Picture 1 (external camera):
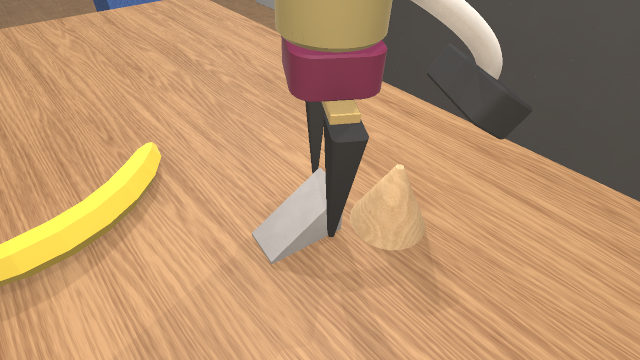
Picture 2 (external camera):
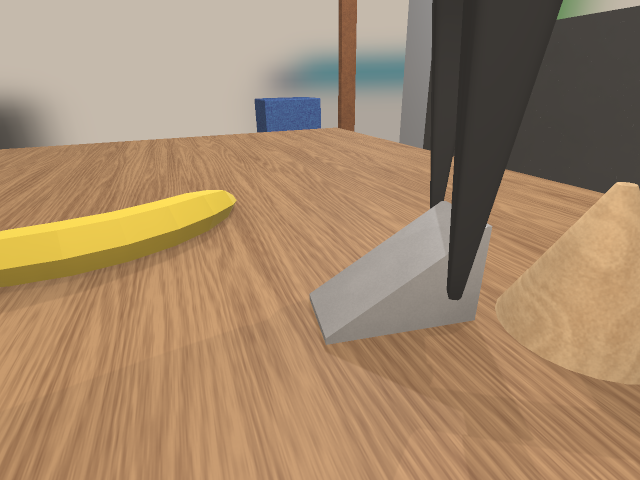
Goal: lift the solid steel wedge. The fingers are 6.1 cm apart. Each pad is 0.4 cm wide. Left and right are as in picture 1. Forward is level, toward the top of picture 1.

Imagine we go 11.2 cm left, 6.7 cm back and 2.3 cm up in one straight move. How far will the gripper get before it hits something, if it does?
All the way
